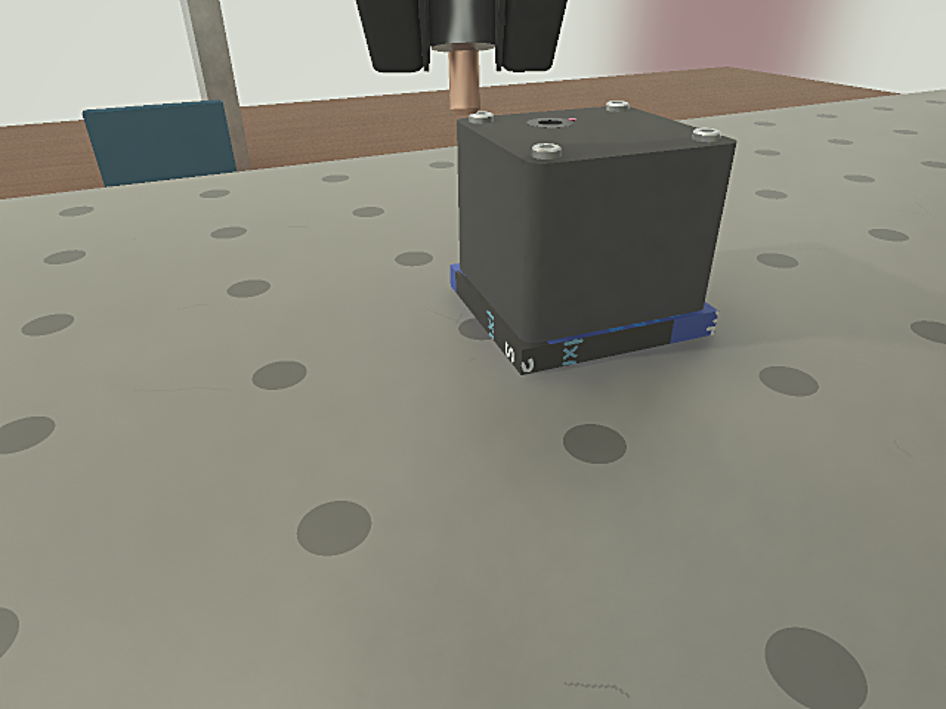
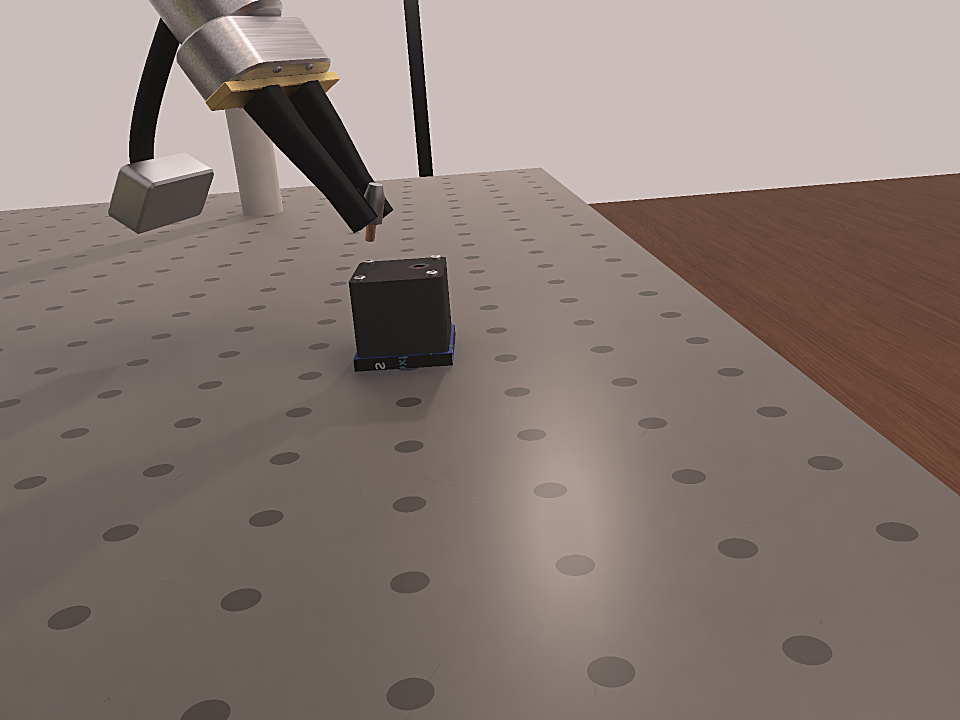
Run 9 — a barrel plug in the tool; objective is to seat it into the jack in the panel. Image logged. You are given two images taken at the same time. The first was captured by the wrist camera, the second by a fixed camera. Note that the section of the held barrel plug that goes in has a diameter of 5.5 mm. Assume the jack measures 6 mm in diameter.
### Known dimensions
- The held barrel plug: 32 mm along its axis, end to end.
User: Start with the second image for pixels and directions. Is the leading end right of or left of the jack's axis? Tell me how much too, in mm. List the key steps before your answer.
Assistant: Leading end at (369, 241), jack at (419, 266)
Gap along the axis ≈ 9.2 mm
Pushed straight in, it lands at (371, 257)
Its miss has a component of 46.6 px left
Scale that way ≈ 1.84 px/mm
Offset = 46.6 / 1.84 = 25.3 mm
So: left, 25.3 mm

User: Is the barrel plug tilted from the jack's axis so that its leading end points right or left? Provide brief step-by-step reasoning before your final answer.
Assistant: Leading end at (369, 241)
30 mm back along its center line: (375, 188)
If it were straight, that would be at (363, 187)
The difference has a component of 11.8 px right
At about 1.83 px/mm, that's 11.8 / 1.83 = 6.4 mm
Its upper end leans asin(6.4 / 30) = 12° that way, so its leading end points left
So: left

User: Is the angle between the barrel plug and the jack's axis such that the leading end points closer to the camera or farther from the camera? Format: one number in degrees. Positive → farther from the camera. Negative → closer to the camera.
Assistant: 5

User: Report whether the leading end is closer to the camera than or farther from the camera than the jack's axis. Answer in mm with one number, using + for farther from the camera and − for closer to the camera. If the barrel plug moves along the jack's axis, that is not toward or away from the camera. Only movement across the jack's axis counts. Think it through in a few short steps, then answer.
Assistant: The second image: leading end at (369, 241), jack at (419, 266)
The first image: leading end at (465, 113), jack at (550, 122)
Let g be the gap along the axis, d the offset away from the second image's camera, and s the offset to the right in the second image
s ≈ -25.4 mm
In the second image it looks 16.4 mm out along the axis: 0.98 g + 0.21 d + 0.01 s = 16.4
In the first image it looks -15.5 mm across the axis (right is positive): -0.84 d - 0.54 s = -15.5
Solving: g = 9.5 mm, d = 34.8 mm
So: 34.8
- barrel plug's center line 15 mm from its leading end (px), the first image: (462, 22)
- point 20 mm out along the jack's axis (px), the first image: (555, 30)
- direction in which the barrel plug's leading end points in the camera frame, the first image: [0.03, 0.95, 0.31]
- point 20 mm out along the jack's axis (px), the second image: (415, 228)
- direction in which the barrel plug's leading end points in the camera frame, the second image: [-0.15, 0.92, 0.37]
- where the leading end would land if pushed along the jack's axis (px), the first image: (466, 165)
